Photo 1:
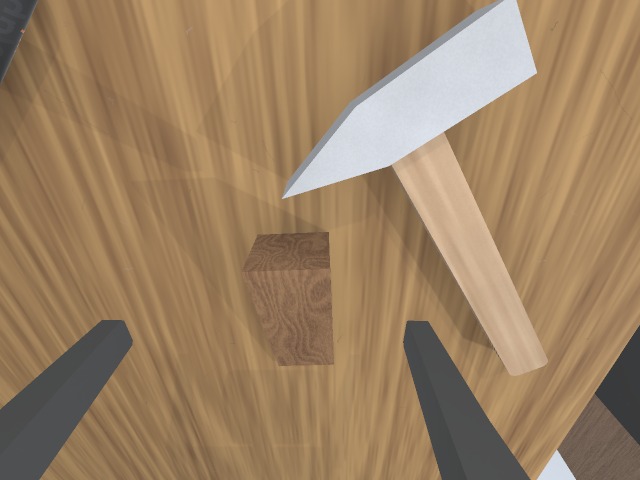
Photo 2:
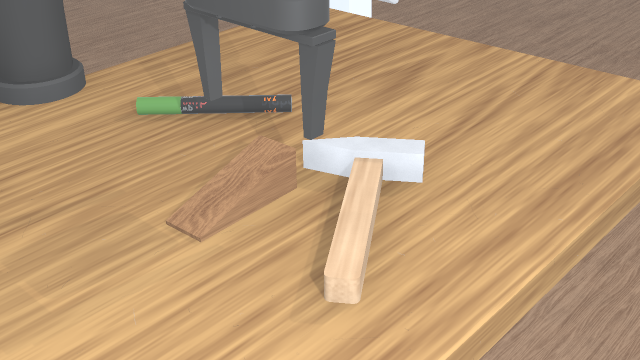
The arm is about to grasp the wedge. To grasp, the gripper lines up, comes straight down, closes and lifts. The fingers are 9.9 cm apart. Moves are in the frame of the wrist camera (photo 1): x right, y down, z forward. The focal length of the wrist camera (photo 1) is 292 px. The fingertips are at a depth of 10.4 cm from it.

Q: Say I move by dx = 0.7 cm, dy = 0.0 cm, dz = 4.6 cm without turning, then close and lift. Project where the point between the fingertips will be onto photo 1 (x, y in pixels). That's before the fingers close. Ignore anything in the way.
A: (295, 303)

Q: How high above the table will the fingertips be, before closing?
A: 1.5 cm

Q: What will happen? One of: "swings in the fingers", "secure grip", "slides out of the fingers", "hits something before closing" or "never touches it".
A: secure grip
